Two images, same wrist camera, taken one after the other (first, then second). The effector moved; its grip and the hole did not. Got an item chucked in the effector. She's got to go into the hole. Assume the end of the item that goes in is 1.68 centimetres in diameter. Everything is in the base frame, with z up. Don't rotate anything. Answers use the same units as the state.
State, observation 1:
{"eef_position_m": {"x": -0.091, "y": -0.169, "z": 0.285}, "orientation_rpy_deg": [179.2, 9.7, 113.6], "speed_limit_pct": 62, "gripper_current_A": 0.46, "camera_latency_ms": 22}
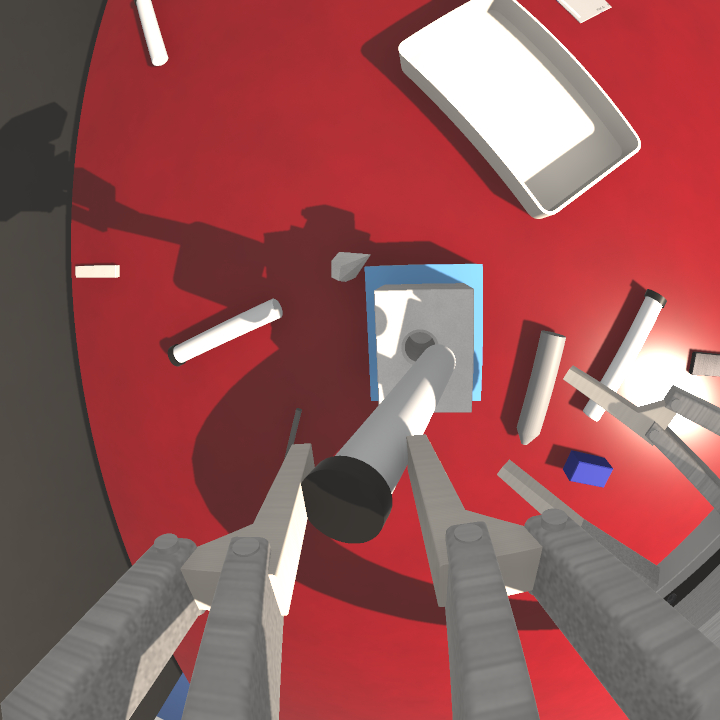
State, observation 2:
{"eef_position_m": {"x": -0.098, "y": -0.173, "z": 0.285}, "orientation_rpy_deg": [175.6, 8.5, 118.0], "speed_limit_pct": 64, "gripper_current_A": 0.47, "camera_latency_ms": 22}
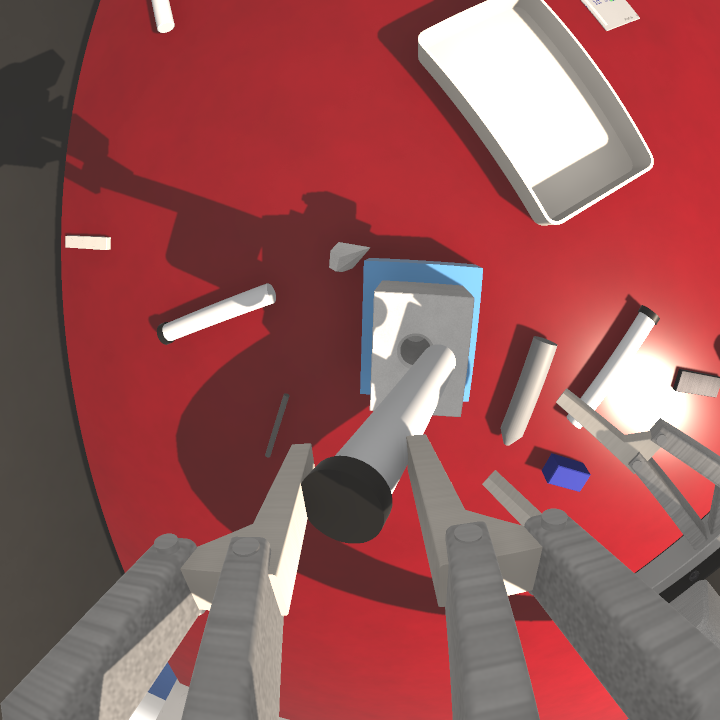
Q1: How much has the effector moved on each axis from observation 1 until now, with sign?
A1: {"x": -0.007, "y": -0.004, "z": 0.000}
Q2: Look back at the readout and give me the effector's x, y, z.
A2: {"x": -0.098, "y": -0.173, "z": 0.285}
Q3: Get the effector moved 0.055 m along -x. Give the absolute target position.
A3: {"x": -0.153, "y": -0.173, "z": 0.285}
